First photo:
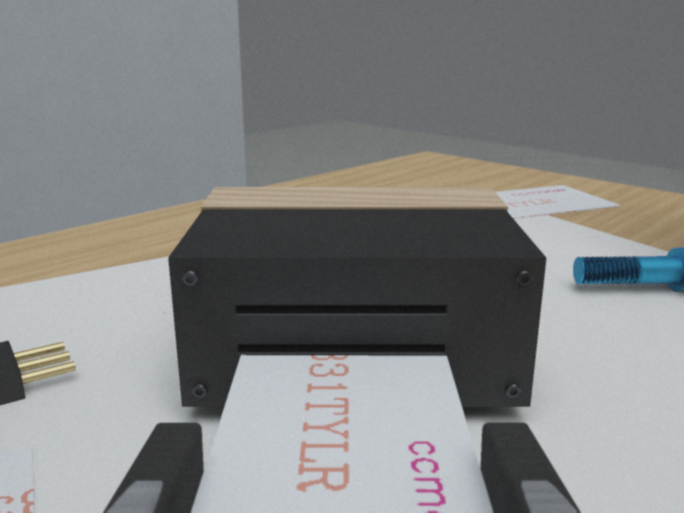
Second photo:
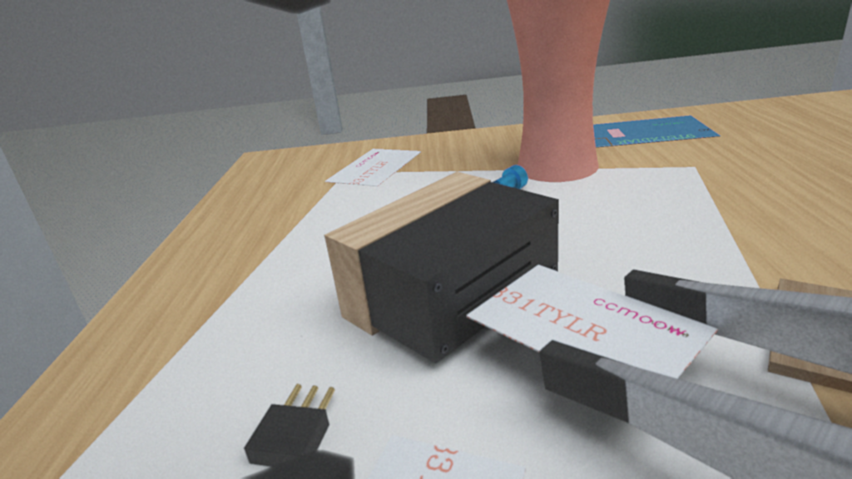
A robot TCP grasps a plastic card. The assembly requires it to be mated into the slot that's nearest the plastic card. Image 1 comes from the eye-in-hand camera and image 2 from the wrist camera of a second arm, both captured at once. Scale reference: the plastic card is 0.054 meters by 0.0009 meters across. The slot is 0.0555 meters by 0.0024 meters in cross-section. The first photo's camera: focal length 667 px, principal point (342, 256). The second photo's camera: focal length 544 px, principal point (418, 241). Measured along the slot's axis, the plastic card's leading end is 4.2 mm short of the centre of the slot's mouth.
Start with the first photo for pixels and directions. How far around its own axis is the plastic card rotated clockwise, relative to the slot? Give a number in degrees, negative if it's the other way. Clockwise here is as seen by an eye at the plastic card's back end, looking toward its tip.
0
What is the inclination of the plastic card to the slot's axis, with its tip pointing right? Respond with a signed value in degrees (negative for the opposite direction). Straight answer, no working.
0
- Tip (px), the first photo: (343, 356)
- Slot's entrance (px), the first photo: (341, 349)
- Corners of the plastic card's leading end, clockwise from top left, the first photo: (246, 355), (441, 355), (441, 358), (246, 358)
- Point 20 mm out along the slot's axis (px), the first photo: (341, 387)
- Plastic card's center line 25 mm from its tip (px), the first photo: (343, 408)
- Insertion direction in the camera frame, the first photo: [0.00, -0.34, 0.94]
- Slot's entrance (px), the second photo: (496, 286)
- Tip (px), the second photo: (504, 289)
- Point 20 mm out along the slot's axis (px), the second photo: (531, 301)
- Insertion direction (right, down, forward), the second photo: [-0.69, -0.27, 0.67]
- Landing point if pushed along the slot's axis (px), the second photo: (497, 286)
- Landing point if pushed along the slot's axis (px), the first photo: (343, 349)
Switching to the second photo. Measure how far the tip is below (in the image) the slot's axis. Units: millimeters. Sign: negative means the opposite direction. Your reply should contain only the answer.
0
